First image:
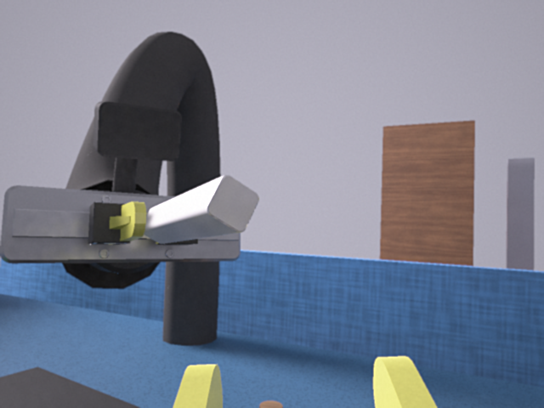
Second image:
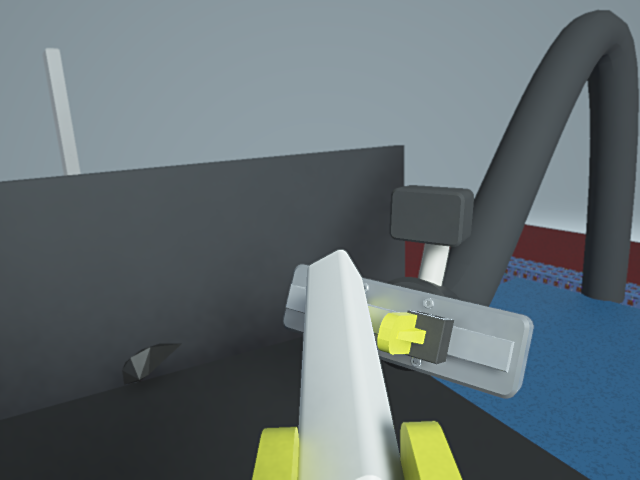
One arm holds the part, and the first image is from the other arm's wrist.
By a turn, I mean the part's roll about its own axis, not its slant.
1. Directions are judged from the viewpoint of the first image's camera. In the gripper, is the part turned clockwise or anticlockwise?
clockwise

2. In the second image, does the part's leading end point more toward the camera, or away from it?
away
